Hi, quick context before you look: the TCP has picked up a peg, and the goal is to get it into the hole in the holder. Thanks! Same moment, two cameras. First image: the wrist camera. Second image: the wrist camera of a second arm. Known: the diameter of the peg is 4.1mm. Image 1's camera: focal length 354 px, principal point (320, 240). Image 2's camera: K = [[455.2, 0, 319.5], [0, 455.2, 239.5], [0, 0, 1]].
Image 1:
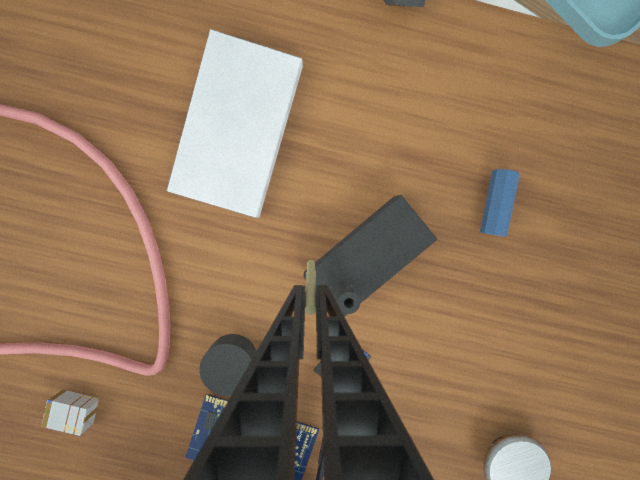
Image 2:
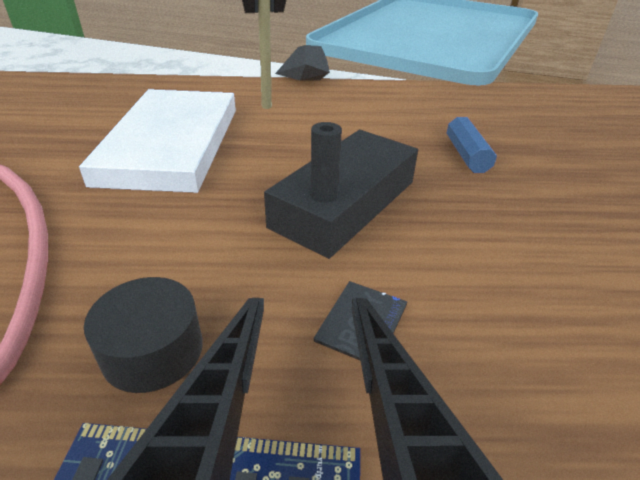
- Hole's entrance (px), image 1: (349, 303)
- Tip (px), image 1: (311, 263)
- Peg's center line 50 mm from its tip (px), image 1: (310, 305)
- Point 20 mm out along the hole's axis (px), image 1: (353, 313)
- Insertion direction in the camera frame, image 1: [-0.02, -0.07, 1.00]
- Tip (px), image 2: (266, 106)
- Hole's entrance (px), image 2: (326, 128)
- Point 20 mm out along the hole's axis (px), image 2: (328, 76)
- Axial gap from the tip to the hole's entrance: 1.6 mm
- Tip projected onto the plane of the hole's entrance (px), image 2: (266, 110)
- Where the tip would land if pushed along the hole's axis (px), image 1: (311, 263)

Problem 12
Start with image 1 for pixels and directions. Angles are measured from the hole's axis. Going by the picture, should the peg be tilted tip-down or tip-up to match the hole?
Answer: tip-down

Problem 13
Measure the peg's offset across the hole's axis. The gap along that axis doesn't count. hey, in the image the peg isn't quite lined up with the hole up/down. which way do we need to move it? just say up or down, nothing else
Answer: down

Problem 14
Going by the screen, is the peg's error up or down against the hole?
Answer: The error is up on the screen.

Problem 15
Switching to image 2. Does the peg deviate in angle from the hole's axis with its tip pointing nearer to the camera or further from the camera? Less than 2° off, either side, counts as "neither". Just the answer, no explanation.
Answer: Further

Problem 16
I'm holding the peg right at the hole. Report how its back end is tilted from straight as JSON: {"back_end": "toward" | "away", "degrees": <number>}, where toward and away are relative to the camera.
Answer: {"back_end": "toward", "degrees": 10.0}
